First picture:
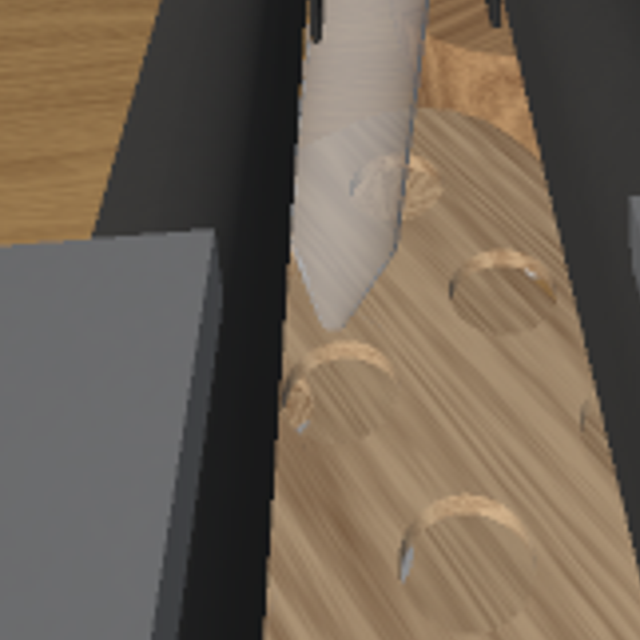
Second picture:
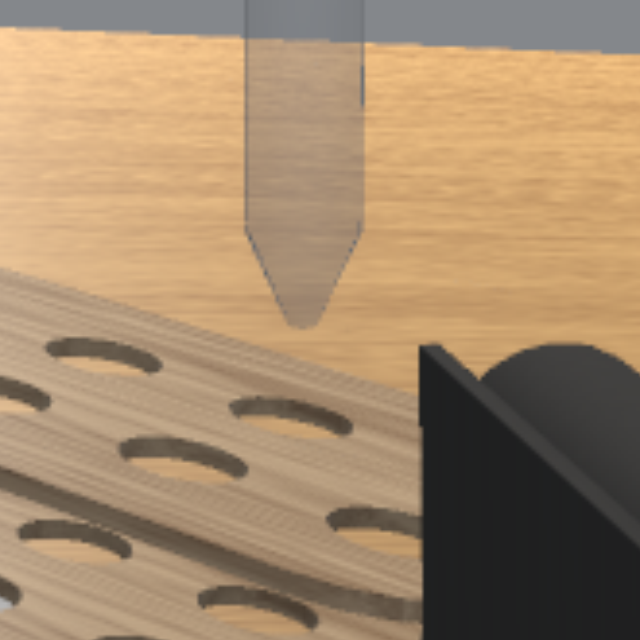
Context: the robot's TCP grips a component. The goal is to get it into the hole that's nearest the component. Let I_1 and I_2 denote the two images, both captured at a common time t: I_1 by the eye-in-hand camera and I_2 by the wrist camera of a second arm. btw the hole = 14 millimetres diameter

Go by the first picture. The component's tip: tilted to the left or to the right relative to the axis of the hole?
left
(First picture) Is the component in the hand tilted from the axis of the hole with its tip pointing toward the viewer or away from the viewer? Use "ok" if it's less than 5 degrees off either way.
ok
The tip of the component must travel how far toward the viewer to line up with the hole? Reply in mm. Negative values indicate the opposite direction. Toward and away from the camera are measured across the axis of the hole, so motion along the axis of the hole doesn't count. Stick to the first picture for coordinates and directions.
-1
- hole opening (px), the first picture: [340, 390]
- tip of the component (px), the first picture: [332, 319]
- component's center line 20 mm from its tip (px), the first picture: [350, 167]
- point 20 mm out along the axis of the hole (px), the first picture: [325, 246]
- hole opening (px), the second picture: [291, 417]
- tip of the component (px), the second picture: [302, 323]
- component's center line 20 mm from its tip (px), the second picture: [303, 157]
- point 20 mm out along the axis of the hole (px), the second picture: [319, 250]
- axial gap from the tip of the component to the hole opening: 11 mm
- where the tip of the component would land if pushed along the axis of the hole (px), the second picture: [286, 414]
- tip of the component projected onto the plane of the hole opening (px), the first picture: [340, 397]
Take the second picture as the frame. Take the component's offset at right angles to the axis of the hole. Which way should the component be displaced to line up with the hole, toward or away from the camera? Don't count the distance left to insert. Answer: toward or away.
toward
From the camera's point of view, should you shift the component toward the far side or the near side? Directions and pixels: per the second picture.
The near side
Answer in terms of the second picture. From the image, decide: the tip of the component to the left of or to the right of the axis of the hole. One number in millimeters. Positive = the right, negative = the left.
-1
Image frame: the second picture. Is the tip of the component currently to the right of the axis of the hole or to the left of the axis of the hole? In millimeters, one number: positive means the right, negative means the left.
-1
